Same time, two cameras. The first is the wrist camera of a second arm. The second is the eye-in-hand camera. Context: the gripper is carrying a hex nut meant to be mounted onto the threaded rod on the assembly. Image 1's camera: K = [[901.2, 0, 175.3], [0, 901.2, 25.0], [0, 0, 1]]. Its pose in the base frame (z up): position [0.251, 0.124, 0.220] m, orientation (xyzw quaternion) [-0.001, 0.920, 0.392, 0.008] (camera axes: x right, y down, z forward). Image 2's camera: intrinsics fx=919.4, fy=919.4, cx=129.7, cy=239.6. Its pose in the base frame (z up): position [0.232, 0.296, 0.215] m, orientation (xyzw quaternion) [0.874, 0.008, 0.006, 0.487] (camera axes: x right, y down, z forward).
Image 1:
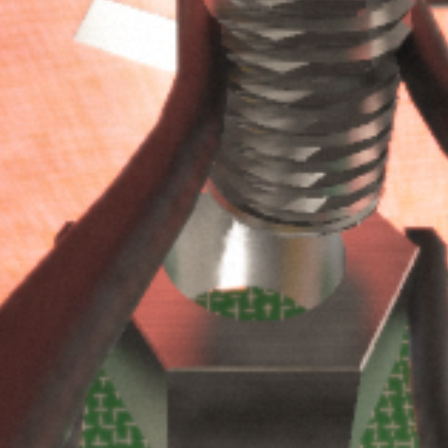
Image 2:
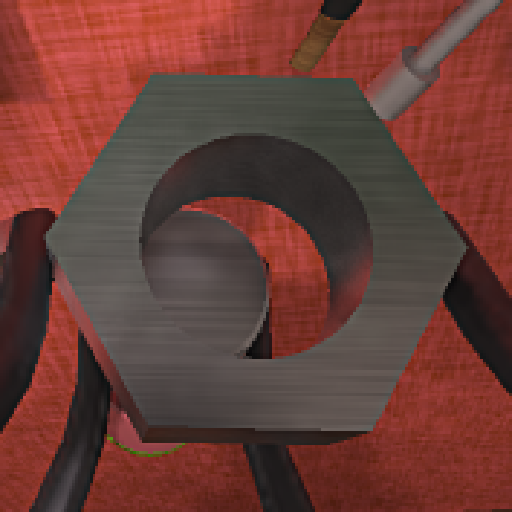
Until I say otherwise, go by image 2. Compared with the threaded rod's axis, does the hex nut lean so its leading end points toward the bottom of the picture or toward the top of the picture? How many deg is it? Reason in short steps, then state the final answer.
Leading end at [231, 288]
10 mm back along its center line: [245, 263]
If it were straight, that would be at [245, 263]
The difference has a component of 0.0 px toward the top of the picture
At about 10.22 px/mm, that's 0.0 / 10.22 = 0.0 mm
Its back end leans asin(0.0 / 10) = 0° that way
=> 0 degrees
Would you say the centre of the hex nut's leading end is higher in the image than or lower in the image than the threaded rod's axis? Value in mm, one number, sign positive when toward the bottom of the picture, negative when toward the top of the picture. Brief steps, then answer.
Leading end at [231, 288], threaded rod at [187, 285]
Gap along the axis ≈ 8.0 mm
Pushed straight on, it lands at [223, 304]
Its miss has a component of 19.2 px toward the bottom of the picture
Scale that way ≈ 8.59 px/mm
Offset = 19.2 / 8.59 = 2.2 mm
=> 2.2
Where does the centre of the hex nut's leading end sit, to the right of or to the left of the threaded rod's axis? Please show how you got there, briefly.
Leading end at [231, 288], threaded rod at [187, 285]
Gap along the axis ≈ 8.0 mm
Pushed straight on, it lands at [223, 304]
Its miss has a component of 35.6 px to the right
Scale that way ≈ 8.79 px/mm
Offset = 35.6 / 8.79 = 4.1 mm
=> right
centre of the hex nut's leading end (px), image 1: [252, 246]
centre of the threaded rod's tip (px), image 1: [292, 178]
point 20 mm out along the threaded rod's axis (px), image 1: [280, 307]
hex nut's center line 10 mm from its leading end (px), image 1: [248, 309]
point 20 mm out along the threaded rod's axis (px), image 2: [204, 234]
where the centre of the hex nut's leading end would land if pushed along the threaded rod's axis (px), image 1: [255, 191]
